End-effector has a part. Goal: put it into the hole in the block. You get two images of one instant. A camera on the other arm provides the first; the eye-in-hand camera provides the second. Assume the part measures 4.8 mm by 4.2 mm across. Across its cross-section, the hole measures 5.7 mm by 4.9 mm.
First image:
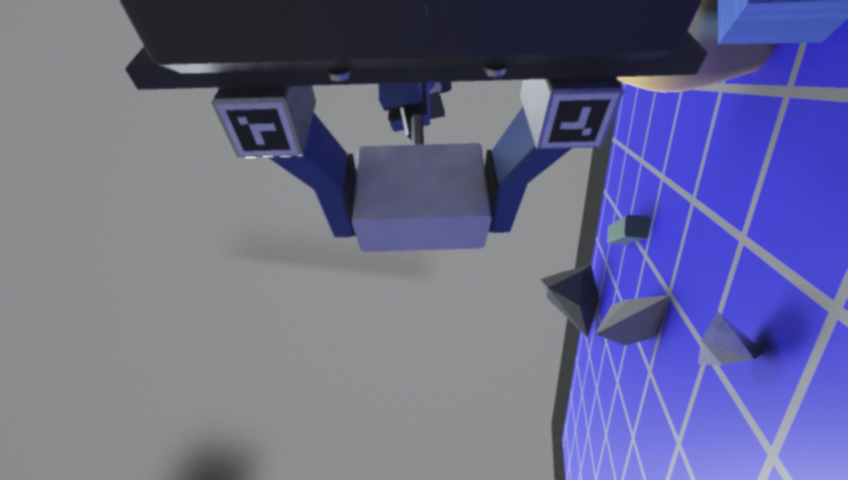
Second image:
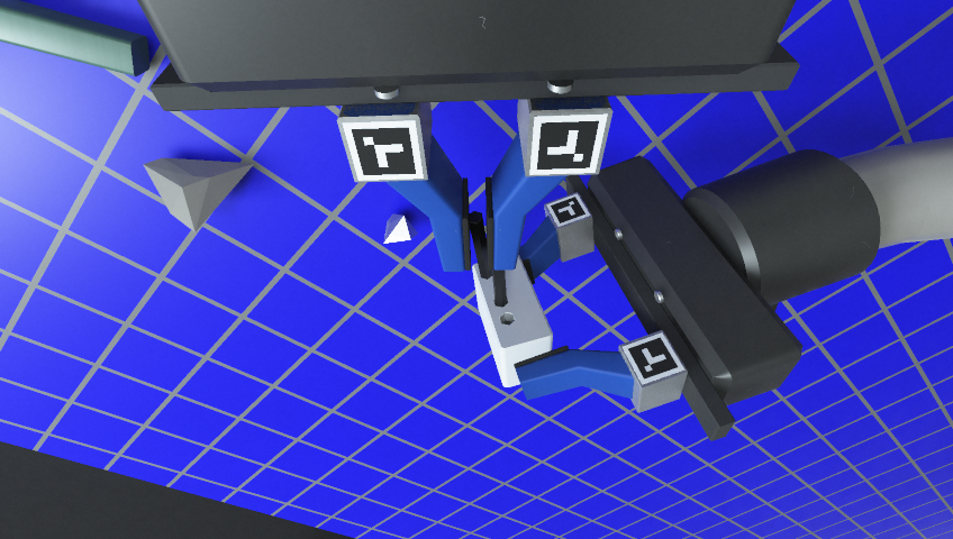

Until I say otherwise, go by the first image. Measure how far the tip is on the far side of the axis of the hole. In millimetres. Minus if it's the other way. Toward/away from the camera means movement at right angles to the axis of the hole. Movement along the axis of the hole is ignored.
4.5
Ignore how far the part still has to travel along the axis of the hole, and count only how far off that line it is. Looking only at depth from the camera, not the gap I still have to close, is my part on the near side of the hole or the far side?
It's on the far side.
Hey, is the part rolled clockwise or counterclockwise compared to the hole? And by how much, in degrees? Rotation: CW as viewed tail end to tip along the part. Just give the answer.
6° clockwise
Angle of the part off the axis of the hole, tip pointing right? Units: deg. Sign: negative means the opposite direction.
8
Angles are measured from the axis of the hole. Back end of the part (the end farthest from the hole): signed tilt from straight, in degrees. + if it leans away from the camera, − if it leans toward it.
4°
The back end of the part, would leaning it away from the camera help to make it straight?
No
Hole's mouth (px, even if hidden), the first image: (396, 170)
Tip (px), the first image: (412, 136)
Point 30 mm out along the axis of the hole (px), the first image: (396, 113)
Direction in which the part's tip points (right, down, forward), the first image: [0.17, 0.82, -0.55]
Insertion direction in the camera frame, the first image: [0.03, 0.86, -0.50]
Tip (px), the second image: (486, 273)
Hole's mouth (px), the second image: (507, 318)
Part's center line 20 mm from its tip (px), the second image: (480, 241)
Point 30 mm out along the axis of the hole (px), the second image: (503, 267)
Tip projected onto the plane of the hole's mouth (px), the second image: (490, 309)
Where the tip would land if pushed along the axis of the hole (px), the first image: (412, 177)
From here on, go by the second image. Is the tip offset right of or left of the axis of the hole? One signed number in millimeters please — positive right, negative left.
-5.9
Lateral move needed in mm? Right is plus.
5.9 mm
